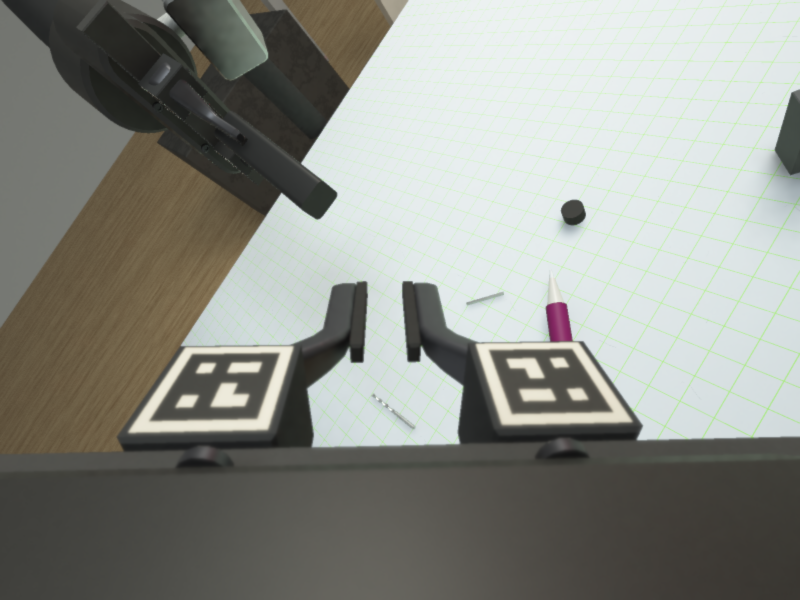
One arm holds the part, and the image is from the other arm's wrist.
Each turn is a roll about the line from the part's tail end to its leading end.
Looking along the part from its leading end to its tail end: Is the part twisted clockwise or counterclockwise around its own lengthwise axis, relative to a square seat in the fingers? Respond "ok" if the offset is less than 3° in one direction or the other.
Counterclockwise
